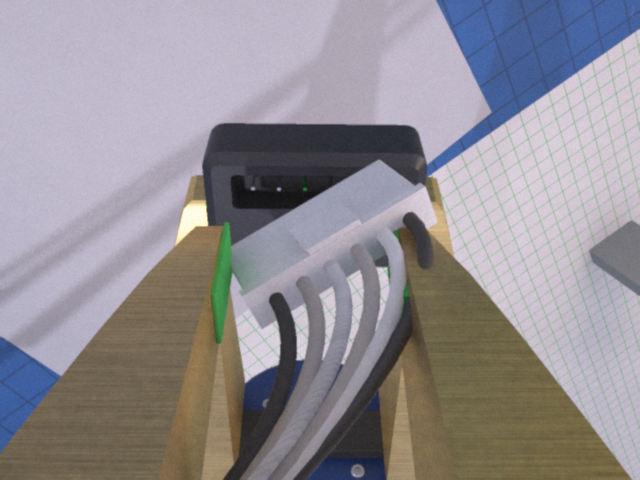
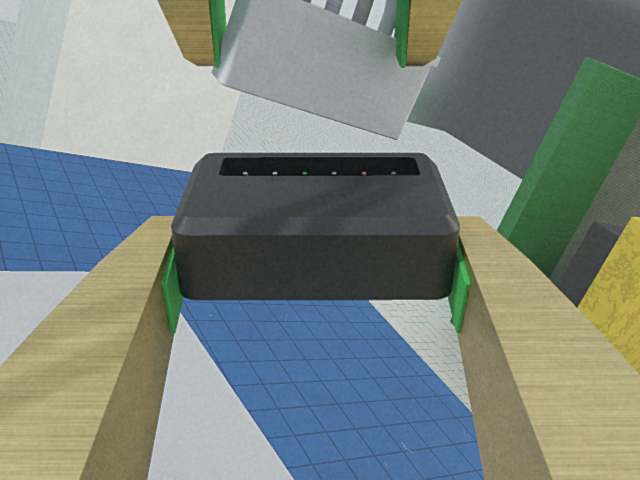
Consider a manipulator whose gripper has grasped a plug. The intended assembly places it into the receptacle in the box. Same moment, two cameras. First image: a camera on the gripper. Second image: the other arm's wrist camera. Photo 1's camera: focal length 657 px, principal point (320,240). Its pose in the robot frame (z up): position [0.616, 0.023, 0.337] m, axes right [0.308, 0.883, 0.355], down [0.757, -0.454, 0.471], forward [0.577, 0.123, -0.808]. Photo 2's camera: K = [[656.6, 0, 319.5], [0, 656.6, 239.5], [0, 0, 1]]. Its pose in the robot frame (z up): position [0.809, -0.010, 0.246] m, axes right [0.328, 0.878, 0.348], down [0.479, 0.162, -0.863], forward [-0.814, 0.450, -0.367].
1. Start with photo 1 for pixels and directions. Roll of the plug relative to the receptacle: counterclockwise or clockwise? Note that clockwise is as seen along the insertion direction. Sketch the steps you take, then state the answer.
Across its leading end, its midline runs from (229,266) to (385,174)
Matched to the receptacle, that would run from (220,236) to (390,203)
So it's rolled about 22° counterclockwise
Answer: Counterclockwise

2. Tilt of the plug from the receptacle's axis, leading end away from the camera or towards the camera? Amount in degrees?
Away, 9°

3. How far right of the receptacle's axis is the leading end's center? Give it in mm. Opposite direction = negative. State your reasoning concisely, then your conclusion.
Leading end at (309,219), receptacle at (318,192)
Gap along the axis ≈ 11.7 mm
Pushed straight in, it lands at (309,189)
Its miss has a component of 8.7 px left
Scale that way ≈ 4.39 px/mm
Offset = 8.7 / 4.39 = 2.0 mm
Answer: -2.0

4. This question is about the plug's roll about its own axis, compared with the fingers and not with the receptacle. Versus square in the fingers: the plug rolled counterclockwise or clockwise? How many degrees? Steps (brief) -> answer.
Across its leading end, its midline runs from (229,266) to (385,174)
Square in the fingers, that would run from (219,234) to (390,205)
So it's rolled about 24° counterclockwise
Answer: Counterclockwise, 24°

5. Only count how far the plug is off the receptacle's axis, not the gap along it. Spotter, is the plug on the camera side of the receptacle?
Yes

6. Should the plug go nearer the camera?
No

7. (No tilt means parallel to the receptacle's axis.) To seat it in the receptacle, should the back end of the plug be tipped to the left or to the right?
left

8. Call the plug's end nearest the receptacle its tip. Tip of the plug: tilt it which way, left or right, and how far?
22° to the right

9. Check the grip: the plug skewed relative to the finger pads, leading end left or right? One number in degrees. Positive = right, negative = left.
-22
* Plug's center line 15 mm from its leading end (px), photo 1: (337,250)
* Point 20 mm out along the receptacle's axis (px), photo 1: (318,246)
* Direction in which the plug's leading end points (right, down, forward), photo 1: [-0.38, -0.43, 0.82]
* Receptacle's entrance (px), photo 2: (319,166)
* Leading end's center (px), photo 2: (309,108)
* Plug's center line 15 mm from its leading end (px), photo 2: (338,33)
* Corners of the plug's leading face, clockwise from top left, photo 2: (209,72), (380,127), (399,141), (221,85)
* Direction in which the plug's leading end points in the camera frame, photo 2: [-0.37, 0.87, 0.33]
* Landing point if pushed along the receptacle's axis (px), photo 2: (309,164)

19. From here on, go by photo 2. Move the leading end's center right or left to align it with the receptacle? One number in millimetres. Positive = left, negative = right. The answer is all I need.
-2.0
